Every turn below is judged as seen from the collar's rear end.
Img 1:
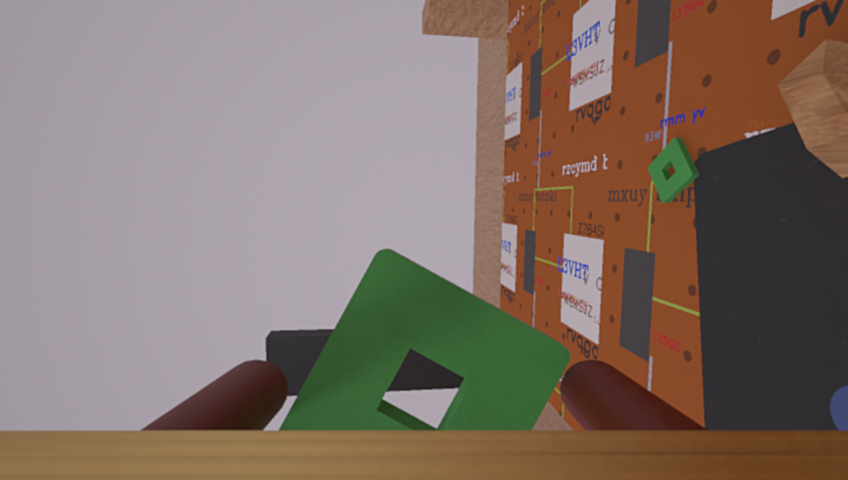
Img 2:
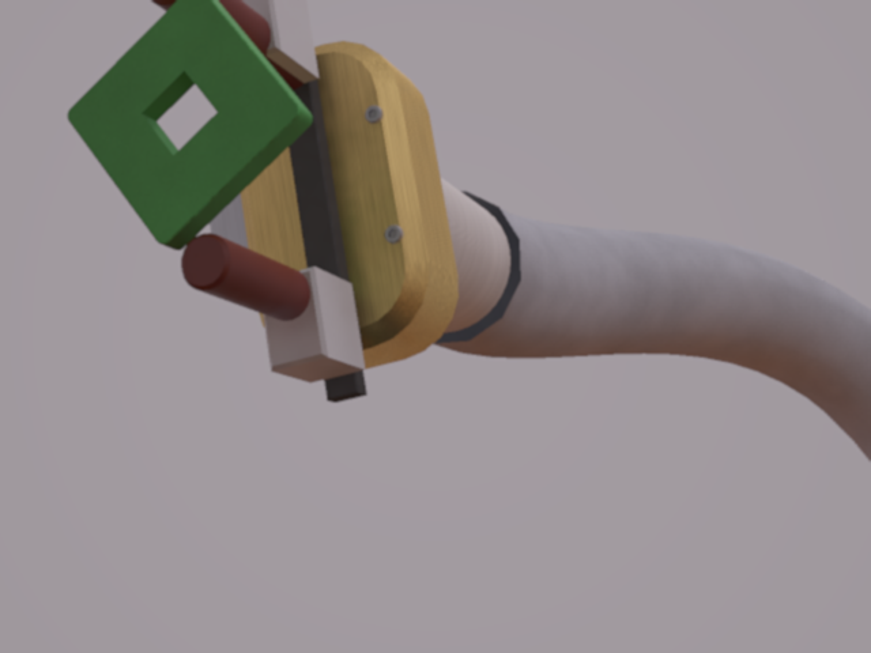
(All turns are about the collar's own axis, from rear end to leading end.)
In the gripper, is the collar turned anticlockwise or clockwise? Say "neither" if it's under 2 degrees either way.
clockwise
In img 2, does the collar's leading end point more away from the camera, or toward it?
toward
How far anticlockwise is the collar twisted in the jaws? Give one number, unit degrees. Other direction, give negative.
-29
